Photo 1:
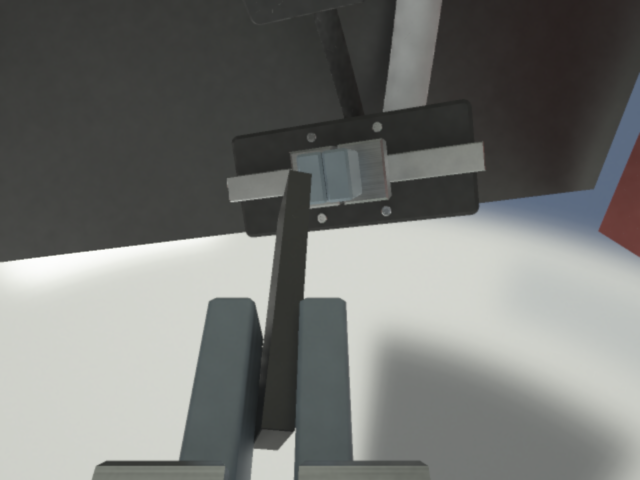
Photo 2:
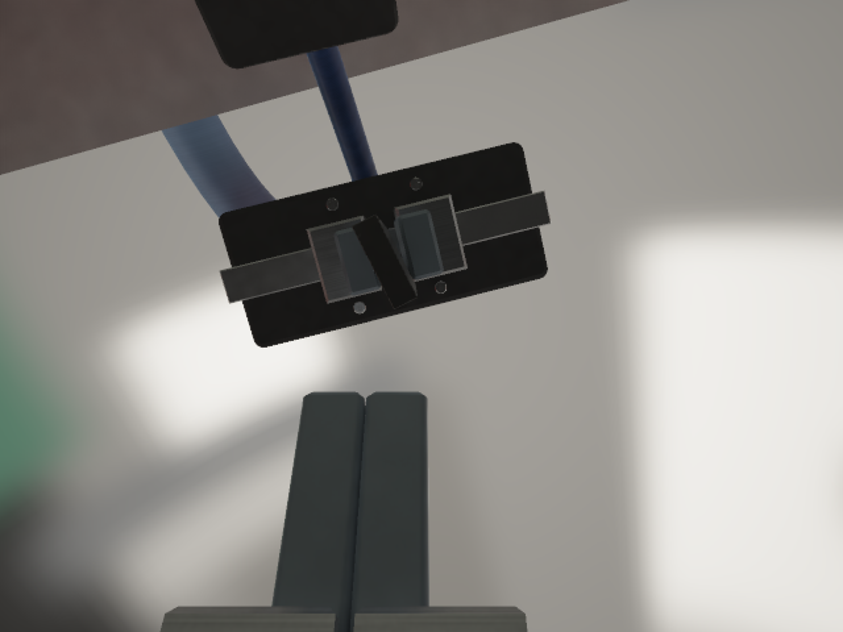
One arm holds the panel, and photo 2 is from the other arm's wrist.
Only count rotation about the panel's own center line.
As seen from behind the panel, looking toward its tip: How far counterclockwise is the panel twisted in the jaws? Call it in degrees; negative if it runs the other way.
-13
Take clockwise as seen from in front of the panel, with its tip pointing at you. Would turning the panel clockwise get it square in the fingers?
Yes
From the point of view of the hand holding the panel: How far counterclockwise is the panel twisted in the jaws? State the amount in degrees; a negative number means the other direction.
-13
